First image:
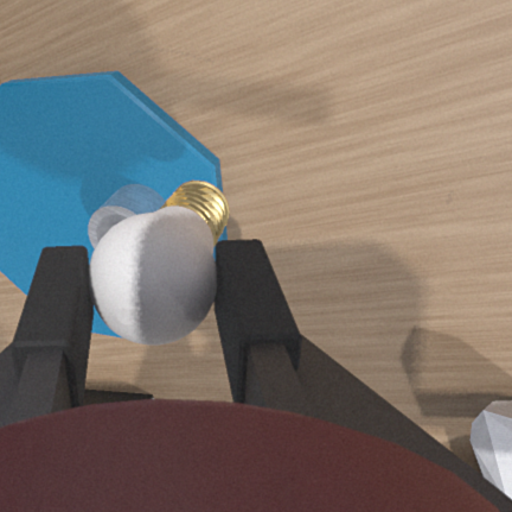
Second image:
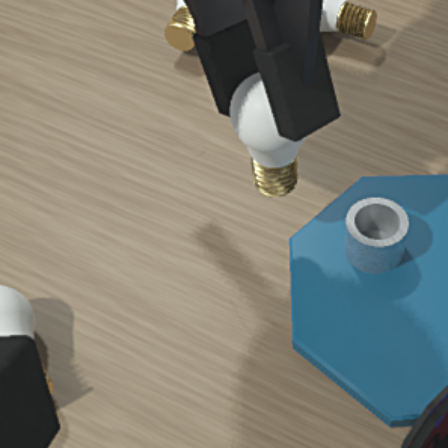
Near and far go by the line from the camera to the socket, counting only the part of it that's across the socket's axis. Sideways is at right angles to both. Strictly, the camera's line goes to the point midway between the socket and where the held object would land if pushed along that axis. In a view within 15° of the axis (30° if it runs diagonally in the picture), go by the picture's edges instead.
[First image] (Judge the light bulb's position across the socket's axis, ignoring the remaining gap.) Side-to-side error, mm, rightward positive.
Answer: 11.3 mm
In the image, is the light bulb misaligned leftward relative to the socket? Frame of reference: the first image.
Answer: No
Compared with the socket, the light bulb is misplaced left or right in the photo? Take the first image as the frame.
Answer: Right
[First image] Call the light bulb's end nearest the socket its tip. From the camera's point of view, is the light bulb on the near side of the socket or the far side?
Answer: The near side.
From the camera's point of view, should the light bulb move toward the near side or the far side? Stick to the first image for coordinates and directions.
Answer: Toward the far side.
